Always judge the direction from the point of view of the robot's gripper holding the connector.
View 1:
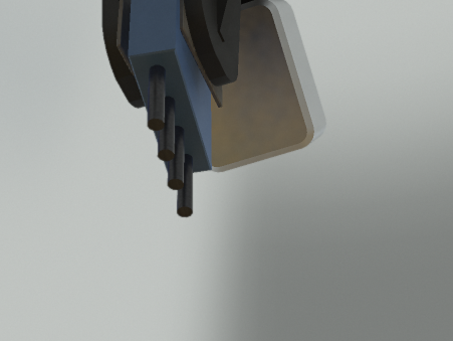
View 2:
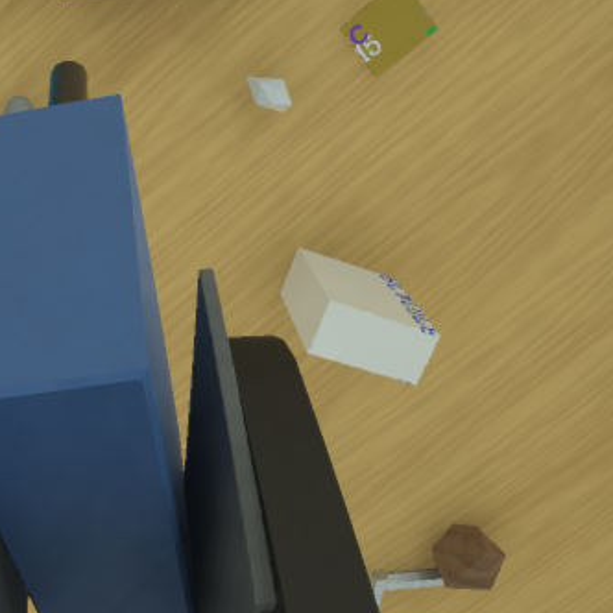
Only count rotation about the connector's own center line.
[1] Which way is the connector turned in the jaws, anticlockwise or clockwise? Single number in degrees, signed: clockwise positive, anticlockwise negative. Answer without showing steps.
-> -9

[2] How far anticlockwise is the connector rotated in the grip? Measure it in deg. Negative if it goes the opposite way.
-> 9
